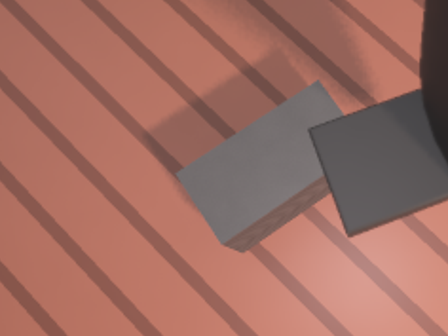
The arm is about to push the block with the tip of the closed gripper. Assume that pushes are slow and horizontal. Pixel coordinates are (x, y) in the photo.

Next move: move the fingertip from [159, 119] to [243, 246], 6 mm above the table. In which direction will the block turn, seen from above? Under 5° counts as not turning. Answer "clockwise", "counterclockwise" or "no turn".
counterclockwise
